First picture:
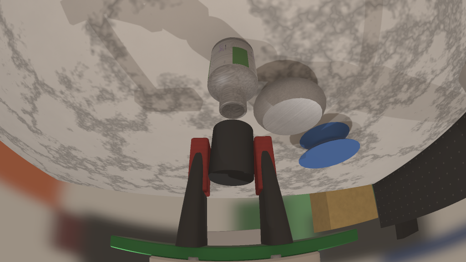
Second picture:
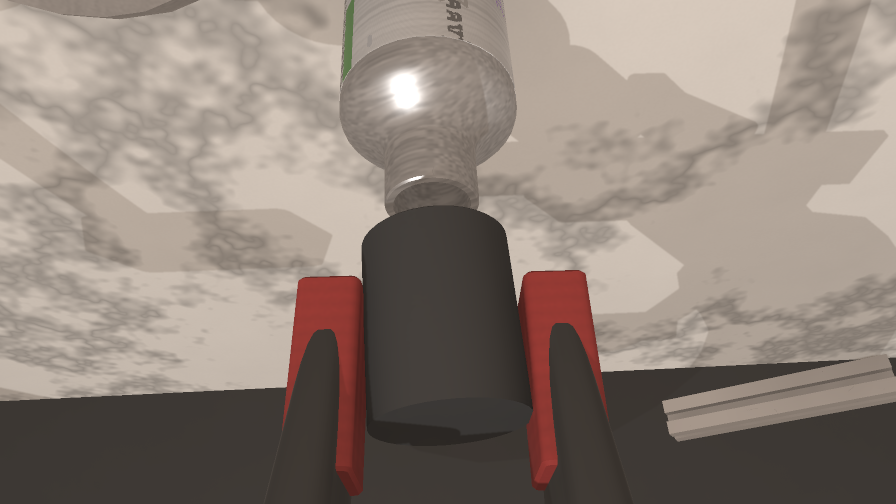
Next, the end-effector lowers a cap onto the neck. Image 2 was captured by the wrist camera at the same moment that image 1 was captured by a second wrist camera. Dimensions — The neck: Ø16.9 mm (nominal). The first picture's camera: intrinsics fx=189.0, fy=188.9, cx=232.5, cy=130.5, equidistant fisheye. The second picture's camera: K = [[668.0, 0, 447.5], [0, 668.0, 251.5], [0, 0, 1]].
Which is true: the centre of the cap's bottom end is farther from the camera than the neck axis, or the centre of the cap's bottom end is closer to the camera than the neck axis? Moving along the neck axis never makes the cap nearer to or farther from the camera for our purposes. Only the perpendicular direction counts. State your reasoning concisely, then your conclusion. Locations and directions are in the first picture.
The first picture: leading end at [233, 131], neck at [233, 111]
The second picture: leading end at [434, 244], neck at [432, 205]
Let g be the gap along the axis, d the offset away from the first picture's camera, and s the offset to the right in the first picture
s ≈ -0.1 mm
In the first picture it looks 11.9 mm out along the axis: 0.78 g + 0.63 d = 11.9
In the second picture it looks 6.3 mm out along the axis: 0.81 g - 0.58 d = 6.3
Solving: g = 11.3 mm, d = 4.9 mm
Answer: farther
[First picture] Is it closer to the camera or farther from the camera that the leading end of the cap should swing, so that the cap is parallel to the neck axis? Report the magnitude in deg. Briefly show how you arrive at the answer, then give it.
If it were straight, the cap would be seen about 57° from end-on
It's seen about 55° from end-on
Its rear end leans 57 - 55 = 2° closer to the camera, so its leading end points farther from the camera
Answer: closer, 2°
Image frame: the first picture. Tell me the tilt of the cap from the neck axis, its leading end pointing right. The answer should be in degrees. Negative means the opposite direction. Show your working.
Leading end at [233, 131]
20 mm back along its center line: [231, 162]
If it were straight, that would be at [233, 162]
The difference has a component of 1.7 px left
At about 1.88 px/mm, that's 1.7 / 1.88 = 0.9 mm
Its rear end leans asin(0.9 / 20) = 3° that way, so its leading end points right
Answer: 3
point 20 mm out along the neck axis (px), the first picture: [233, 139]
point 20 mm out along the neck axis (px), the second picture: [436, 306]
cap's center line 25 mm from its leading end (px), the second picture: [448, 394]
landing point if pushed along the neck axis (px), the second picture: [432, 188]
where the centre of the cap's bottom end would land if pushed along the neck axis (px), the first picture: [232, 116]
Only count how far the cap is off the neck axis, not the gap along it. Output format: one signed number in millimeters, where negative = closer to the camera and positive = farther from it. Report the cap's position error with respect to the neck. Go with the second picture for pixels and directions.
-5.0
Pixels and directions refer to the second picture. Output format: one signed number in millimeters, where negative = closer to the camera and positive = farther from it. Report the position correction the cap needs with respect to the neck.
5.0
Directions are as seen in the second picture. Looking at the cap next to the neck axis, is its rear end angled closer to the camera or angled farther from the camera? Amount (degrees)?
farther, 2°
